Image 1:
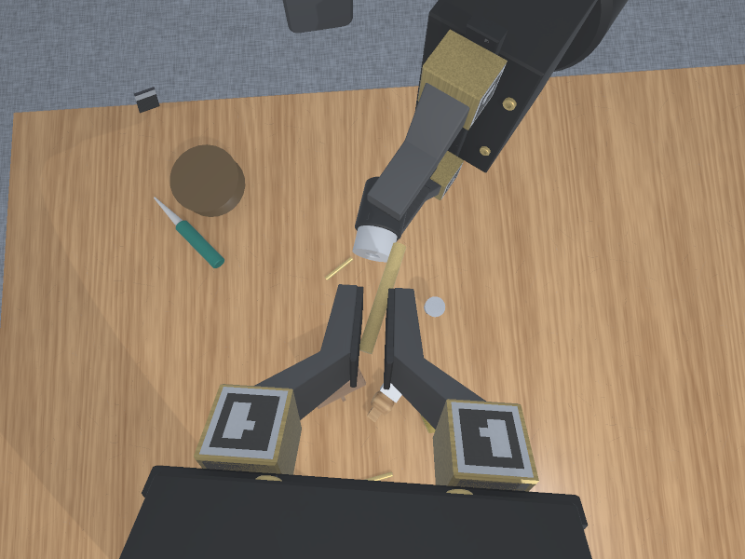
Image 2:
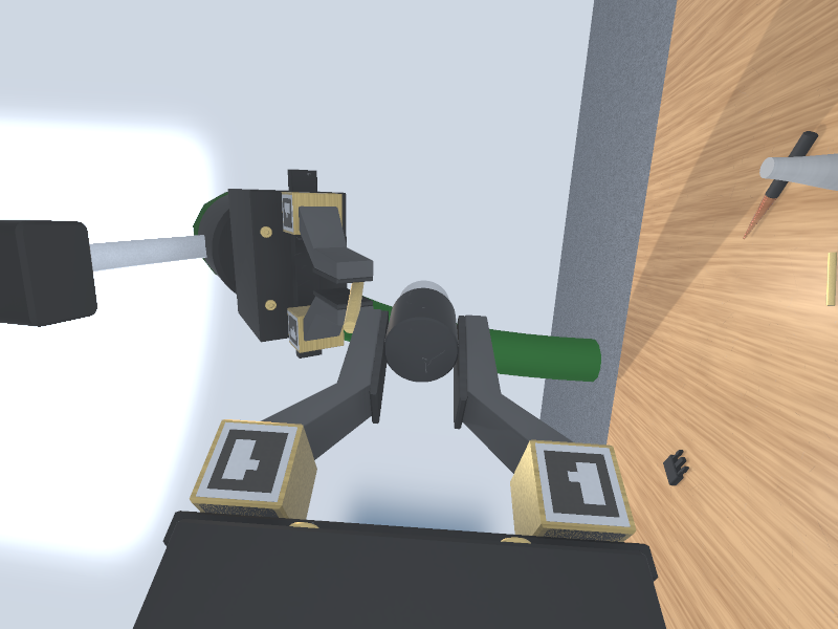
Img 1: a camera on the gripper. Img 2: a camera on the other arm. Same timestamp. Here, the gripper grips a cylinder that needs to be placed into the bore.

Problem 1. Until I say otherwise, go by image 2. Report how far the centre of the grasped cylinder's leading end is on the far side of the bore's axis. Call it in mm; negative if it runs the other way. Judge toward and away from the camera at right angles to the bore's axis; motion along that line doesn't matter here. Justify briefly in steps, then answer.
Image 2: tip at (350, 327), bore at (424, 304)
Image 1: tip at (399, 245), bore at (372, 255)
Let g be the gap along the axis, d the offset away from image 2's camera, and s the offset to the right in image 2
s ≈ -21.2 mm
In image 2 it looks -9.0 mm out along the axis: 0.41 g - 0.9 d - 0.18 s = -9.0
In image 1 it looks -5.4 mm out along the axis: 0.97 g - 0.06 d + 0.23 s = -5.4
Solving: g = 0.4 mm, d = 14.4 mm
So: 14.4
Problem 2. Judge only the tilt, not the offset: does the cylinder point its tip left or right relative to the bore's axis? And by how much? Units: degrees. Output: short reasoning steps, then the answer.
Tip at (350, 327)
30 mm back along its center line: (357, 286)
If it were straight, that would be at (364, 292)
The difference has a component of 8.0 px left
At about 2.58 px/mm, that's 8.0 / 2.58 = 3.1 mm
Its rear end leans asin(3.1 / 30) = 6° that way, so its tip points right
So: right, 6°
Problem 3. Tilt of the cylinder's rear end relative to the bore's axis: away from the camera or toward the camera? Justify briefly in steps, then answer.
Tip at (350, 327)
30 mm back along its center line: (357, 286)
If it were straight, that would be at (364, 292)
The difference has a component of 4.9 px toward the camera
At about 2.35 px/mm, that's 4.9 / 2.35 = 2.1 mm
Its rear end leans asin(2.1 / 30) = 4° that way, so its tip points away from the camera
So: toward
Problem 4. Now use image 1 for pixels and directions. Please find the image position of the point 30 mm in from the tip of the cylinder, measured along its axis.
(371, 331)
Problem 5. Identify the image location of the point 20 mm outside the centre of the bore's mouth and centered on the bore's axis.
(360, 304)
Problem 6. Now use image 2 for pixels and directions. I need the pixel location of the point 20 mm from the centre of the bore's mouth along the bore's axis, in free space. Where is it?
(425, 281)
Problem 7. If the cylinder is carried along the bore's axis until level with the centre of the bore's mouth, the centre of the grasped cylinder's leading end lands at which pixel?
(350, 327)
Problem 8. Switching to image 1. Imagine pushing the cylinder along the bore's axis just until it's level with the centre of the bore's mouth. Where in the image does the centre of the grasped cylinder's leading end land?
(399, 244)
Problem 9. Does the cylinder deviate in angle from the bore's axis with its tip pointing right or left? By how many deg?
right, 5°
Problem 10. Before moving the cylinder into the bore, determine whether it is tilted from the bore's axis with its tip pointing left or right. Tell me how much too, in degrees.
right, 5°
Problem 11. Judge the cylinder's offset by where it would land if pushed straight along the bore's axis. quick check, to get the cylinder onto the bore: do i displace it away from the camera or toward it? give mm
away from the camera, 24.1 mm
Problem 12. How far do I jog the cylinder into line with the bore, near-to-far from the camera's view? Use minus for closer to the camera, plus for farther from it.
+24.1 mm
